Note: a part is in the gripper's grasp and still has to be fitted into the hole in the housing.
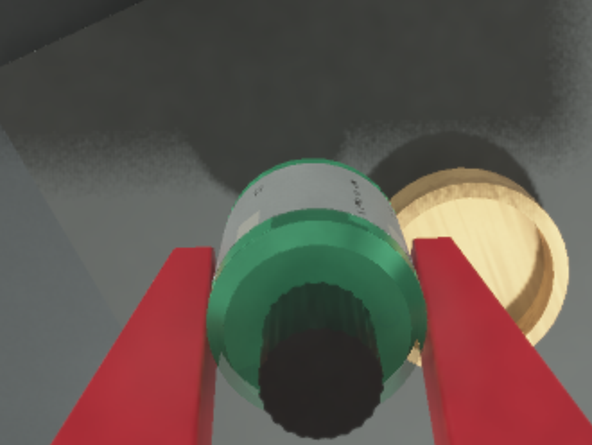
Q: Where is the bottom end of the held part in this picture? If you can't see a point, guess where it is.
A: x=313, y=241

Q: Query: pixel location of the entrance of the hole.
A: x=467, y=283

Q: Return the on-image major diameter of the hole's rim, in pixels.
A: 176 px

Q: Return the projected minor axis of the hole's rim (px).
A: 159 px

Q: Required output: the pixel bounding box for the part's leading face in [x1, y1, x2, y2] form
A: [240, 169, 385, 308]

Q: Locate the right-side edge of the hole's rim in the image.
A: x=552, y=258

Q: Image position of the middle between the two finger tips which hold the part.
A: x=314, y=267

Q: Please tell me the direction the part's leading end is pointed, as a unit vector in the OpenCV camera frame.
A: [-0.07, -0.44, 0.90]

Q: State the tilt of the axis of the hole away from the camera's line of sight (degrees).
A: 23°

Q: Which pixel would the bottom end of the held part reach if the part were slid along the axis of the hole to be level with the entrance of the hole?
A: x=311, y=220

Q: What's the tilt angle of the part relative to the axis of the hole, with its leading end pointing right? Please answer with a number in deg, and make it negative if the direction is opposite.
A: 0

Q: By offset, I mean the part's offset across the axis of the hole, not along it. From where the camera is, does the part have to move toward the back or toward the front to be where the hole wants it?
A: back
